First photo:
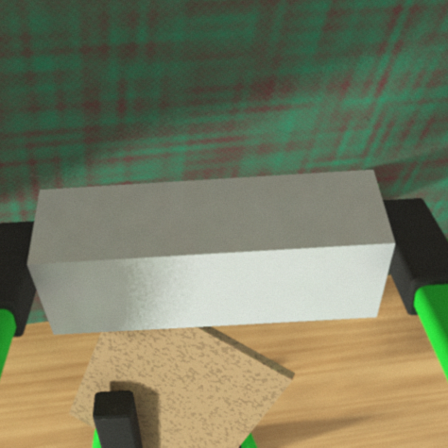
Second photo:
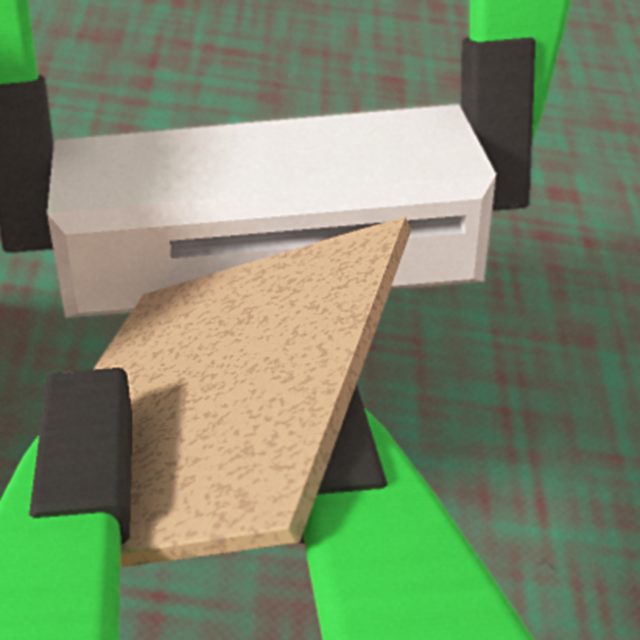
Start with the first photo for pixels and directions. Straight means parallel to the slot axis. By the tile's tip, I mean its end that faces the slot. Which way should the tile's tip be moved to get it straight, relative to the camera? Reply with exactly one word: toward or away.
toward
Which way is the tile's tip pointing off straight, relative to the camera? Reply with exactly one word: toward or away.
away
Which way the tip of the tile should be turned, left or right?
It should be turned to the left.
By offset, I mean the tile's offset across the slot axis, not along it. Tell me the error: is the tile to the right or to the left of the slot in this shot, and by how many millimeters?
To the left, 7.2 millimeters
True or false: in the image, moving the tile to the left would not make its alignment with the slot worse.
False
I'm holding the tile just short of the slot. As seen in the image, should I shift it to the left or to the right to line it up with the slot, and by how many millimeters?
To the right, 7.2 mm
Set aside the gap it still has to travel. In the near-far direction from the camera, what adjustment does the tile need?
Move it farther from the camera.
